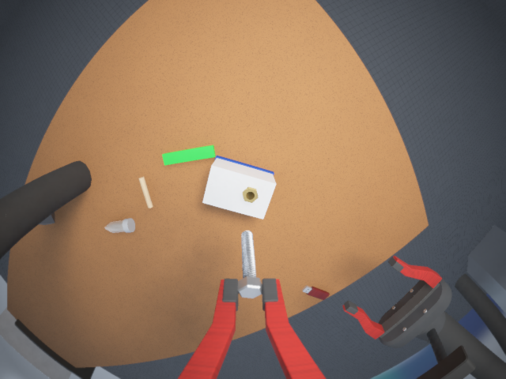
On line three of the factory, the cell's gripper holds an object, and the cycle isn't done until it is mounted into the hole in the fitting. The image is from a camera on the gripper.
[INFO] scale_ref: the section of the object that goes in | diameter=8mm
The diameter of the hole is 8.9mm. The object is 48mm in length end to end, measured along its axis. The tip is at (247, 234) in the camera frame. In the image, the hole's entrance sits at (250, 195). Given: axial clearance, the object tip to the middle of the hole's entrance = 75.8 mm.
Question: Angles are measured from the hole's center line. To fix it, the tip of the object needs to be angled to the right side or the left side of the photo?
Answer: It needs to be angled to the right side.

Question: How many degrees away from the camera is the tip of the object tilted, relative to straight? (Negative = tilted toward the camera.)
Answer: -10°

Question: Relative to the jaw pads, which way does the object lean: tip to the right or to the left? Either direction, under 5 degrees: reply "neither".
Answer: neither
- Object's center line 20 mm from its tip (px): (248, 255)
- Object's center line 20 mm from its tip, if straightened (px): (246, 251)
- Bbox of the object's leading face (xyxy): [241, 230, 252, 238]
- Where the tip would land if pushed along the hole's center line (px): (247, 194)
